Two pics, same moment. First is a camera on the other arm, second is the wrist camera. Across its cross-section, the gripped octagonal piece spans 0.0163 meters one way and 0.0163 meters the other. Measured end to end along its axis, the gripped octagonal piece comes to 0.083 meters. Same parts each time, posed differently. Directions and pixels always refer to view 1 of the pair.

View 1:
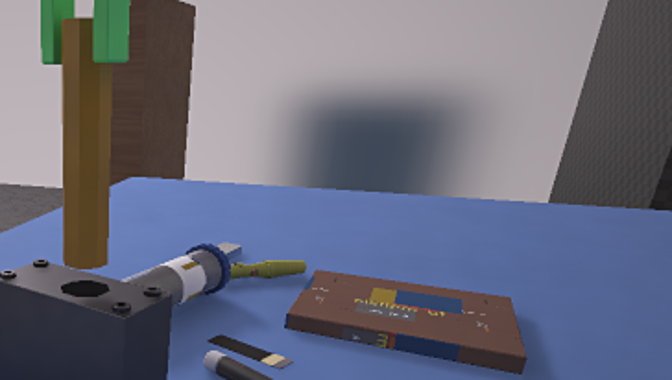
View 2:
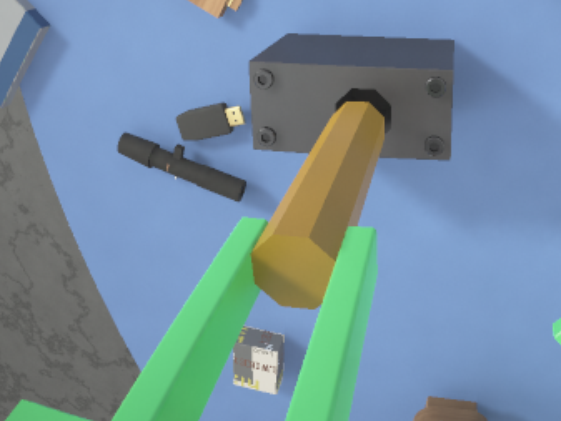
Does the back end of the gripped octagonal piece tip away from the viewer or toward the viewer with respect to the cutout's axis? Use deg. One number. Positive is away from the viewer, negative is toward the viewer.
0

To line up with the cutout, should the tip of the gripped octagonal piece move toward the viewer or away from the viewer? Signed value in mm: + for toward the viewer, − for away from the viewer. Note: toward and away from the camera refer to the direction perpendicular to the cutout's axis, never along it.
0.0

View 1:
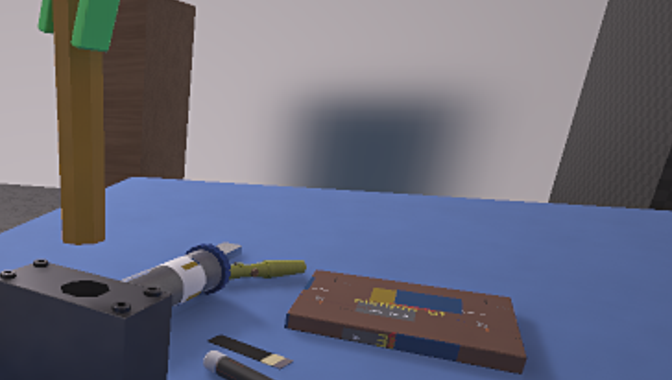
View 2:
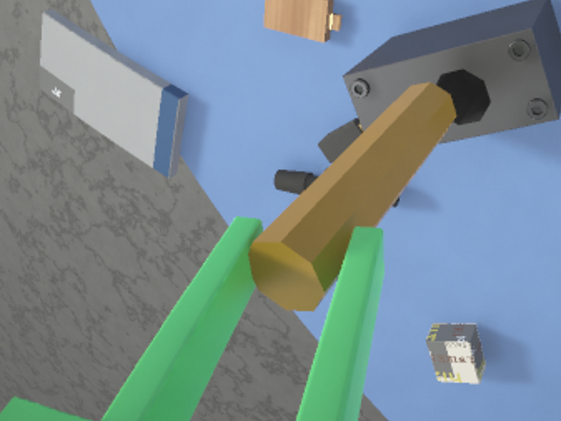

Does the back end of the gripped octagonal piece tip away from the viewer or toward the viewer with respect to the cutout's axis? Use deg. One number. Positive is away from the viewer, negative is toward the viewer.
2

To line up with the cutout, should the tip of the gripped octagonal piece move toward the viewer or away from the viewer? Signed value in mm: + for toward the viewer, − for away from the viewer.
6.1

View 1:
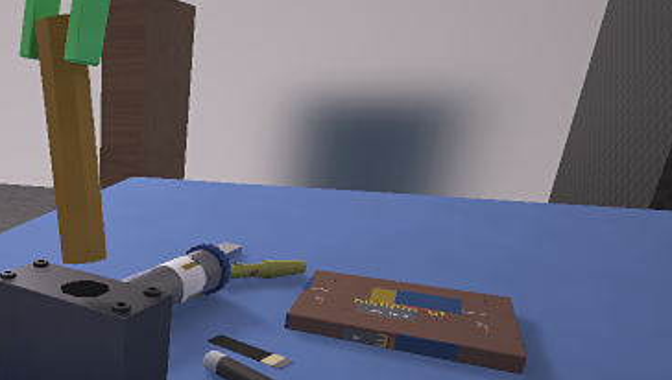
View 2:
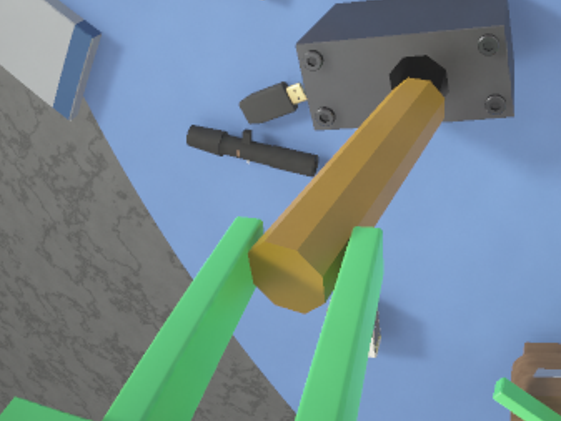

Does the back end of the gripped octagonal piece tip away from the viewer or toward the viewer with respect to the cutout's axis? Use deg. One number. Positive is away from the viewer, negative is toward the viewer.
7

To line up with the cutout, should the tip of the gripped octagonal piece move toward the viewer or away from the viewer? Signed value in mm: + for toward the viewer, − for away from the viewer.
-2.2

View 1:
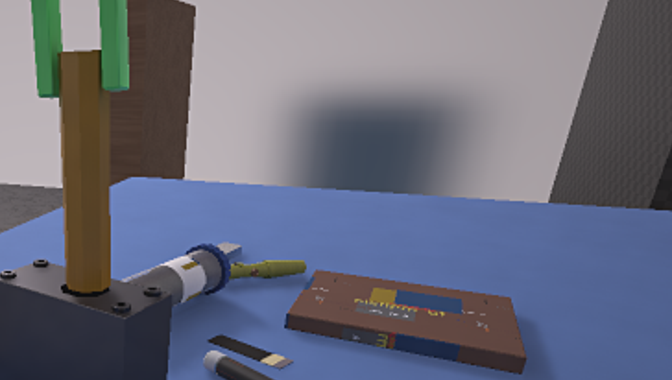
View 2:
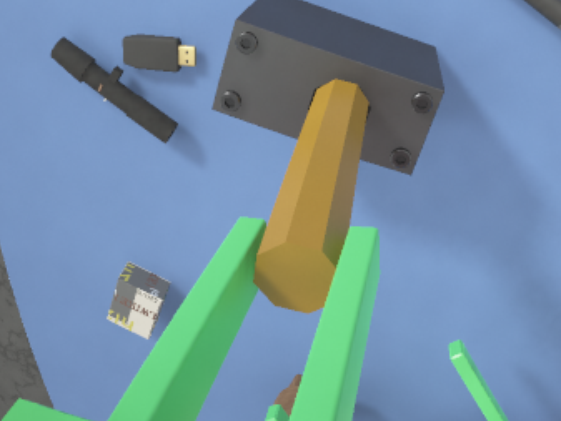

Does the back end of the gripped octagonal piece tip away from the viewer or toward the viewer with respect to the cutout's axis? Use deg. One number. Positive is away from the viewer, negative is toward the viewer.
-1

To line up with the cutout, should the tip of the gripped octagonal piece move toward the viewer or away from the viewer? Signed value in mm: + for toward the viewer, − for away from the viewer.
1.5
